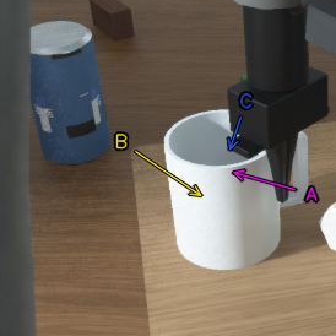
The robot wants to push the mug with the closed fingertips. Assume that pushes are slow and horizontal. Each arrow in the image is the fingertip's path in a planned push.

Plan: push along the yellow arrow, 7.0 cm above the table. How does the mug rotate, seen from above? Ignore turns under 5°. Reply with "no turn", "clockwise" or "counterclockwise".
counterclockwise

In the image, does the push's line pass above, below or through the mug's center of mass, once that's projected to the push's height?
Below it

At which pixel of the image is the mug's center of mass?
(232, 194)

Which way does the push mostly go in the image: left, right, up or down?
right
